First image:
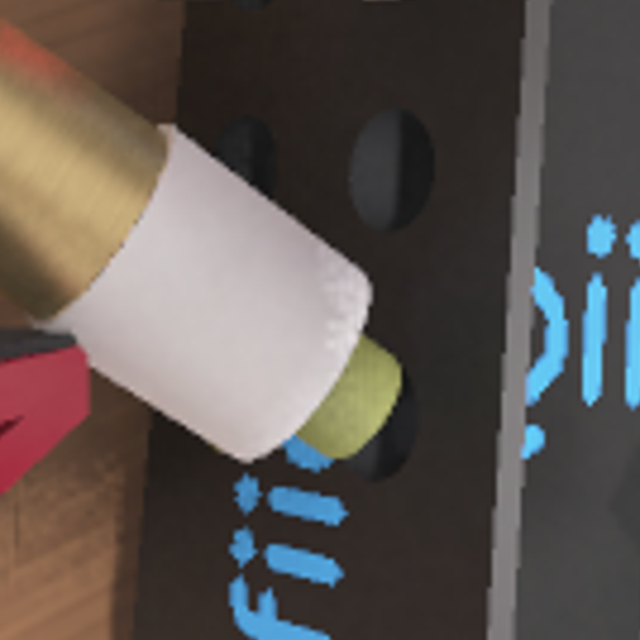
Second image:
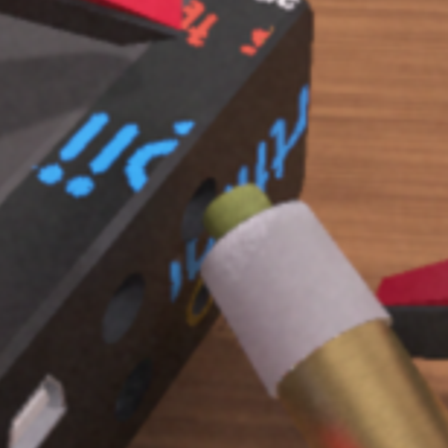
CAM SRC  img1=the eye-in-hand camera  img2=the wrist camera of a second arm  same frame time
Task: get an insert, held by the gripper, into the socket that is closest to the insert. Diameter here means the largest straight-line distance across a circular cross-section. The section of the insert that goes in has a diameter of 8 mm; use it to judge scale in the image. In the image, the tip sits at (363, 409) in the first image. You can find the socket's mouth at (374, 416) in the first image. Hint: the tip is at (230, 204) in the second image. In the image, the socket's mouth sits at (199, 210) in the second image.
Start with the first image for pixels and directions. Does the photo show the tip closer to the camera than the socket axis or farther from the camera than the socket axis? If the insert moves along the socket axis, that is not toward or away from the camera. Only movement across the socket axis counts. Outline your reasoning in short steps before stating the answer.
The first image: tip at (363, 409), socket at (374, 416)
The second image: tip at (230, 204), socket at (199, 210)
Let g be the gap along the axis, d the offset away from the first image's camera, and s the offset downward in the first image
s ≈ -0.5 mm
In the first image it looks 0.7 mm out along the axis: 0.75 g + 0.66 d = 0.7
In the second image it looks -2.0 mm across the axis (down is positive): 0.56 d - 0.83 s = -2.0
Solving: g = 4.7 mm, d = -4.3 mm
Final answer: Closer

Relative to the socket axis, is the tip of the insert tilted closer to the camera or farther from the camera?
Closer

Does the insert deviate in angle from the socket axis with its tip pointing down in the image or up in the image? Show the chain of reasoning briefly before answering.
Tip at (363, 409)
20 mm back along its center line: (122, 241)
If it were straight, that would be at (112, 394)
The difference has a component of 157.6 px up in the image
At about 16.17 px/mm, that's 157.6 / 16.17 = 9.7 mm
Its rear end leans asin(9.7 / 20) = 29° that way, so its tip points down in the image
Final answer: Down
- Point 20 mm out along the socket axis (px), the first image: (136, 403)
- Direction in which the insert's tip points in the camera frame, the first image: [0.80, 0.57, 0.17]
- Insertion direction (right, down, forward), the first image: [0.84, 0.14, 0.53]
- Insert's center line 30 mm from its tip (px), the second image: (372, 421)
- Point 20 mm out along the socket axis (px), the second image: (348, 271)
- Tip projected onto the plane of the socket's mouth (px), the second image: (195, 190)
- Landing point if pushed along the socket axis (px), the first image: (416, 412)
